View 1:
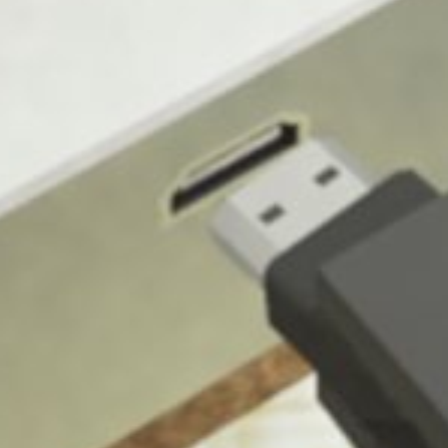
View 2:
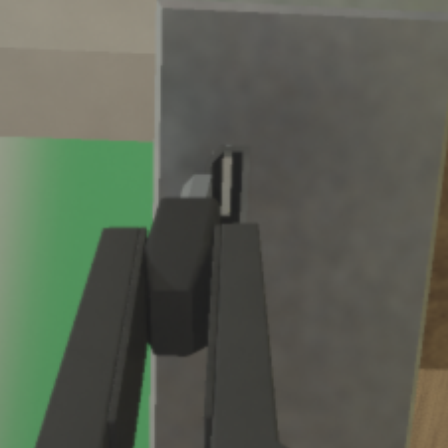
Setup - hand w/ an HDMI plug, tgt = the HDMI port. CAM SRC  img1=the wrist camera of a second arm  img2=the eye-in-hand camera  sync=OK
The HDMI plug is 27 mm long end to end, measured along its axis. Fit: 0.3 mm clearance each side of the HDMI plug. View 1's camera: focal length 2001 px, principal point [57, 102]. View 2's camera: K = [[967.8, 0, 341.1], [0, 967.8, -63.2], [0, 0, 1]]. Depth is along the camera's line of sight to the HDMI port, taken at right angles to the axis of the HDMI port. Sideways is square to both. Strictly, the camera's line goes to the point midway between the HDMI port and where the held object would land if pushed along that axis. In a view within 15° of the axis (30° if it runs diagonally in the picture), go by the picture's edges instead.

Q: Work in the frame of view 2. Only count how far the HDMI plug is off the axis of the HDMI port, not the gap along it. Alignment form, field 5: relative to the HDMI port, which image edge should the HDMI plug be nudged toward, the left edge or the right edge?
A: Right edge
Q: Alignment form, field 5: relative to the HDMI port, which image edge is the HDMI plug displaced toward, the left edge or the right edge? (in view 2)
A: Left edge
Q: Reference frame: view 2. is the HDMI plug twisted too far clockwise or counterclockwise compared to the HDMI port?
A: counterclockwise
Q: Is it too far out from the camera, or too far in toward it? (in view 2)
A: Too far out from the camera, 0.9 mm.
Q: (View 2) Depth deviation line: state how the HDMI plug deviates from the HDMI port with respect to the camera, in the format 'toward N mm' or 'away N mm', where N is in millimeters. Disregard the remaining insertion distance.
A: away 0.9 mm
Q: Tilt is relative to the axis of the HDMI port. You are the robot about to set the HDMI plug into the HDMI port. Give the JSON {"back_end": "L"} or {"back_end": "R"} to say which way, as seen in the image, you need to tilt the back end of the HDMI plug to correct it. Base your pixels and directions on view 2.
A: {"back_end": "R"}
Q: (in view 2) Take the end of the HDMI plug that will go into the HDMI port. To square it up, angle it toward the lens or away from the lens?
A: Toward the lens
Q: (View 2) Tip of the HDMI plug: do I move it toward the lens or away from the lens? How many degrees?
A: Toward the lens, 3.2°
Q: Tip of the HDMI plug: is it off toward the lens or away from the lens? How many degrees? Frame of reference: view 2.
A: Away from the lens, 3.2°
